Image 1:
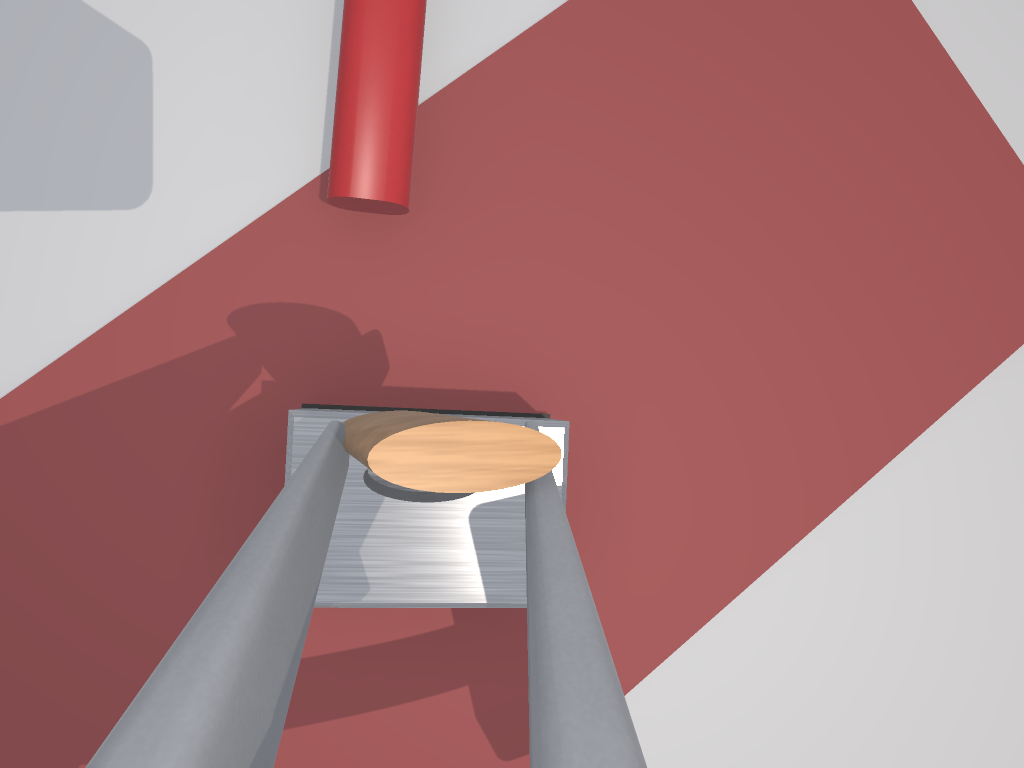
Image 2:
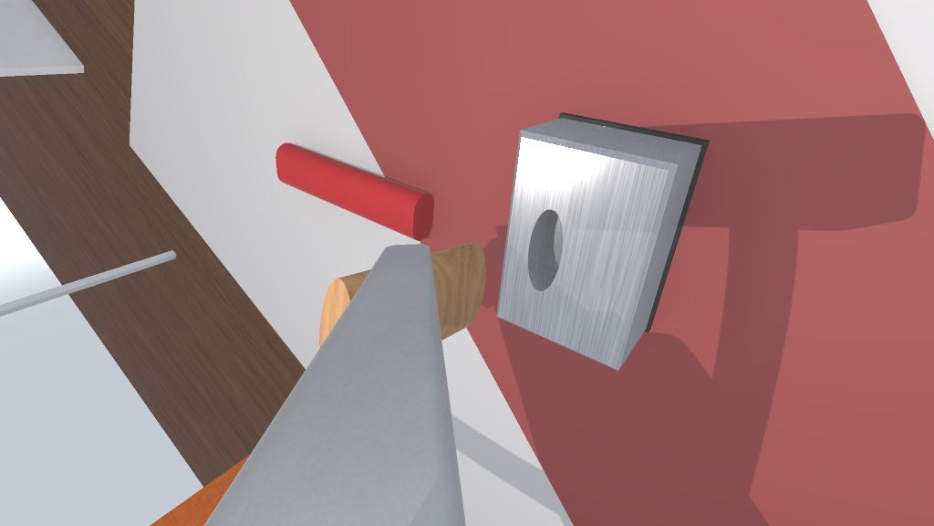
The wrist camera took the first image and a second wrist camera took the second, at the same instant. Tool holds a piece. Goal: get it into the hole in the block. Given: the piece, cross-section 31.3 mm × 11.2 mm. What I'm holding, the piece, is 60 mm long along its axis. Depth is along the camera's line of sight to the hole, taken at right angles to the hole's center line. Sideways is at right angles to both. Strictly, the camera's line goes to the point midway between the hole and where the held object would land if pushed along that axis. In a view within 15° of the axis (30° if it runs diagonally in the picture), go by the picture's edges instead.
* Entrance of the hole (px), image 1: (424, 478)
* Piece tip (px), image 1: (399, 434)
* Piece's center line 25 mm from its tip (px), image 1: (421, 441)
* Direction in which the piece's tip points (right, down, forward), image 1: [-0.33, 0.01, 0.94]
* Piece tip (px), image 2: (470, 285)
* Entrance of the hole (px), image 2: (544, 252)
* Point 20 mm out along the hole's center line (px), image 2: (517, 271)
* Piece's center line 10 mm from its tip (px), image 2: (453, 292)
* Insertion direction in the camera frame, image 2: [0.57, -0.35, 0.74]
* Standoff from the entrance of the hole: 28 mm
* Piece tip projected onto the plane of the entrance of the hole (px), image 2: (511, 257)
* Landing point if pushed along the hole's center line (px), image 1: (400, 429)

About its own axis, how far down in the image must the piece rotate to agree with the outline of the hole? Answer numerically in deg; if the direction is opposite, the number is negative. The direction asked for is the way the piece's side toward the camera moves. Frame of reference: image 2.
3

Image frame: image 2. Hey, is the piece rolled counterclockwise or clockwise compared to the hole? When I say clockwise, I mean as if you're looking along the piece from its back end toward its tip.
Counterclockwise

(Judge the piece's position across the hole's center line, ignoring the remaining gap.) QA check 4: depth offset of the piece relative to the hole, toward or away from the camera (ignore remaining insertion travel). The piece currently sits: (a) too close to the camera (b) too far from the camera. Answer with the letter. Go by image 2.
b

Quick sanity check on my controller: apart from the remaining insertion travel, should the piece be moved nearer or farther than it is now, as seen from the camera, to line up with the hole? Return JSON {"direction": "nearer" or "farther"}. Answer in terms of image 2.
{"direction": "nearer"}

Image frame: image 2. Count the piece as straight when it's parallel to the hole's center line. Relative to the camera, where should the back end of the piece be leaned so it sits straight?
Away from the camera

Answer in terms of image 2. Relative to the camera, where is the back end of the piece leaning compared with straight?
Toward the camera

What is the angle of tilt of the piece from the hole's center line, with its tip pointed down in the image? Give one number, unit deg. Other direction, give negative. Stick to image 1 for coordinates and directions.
-1
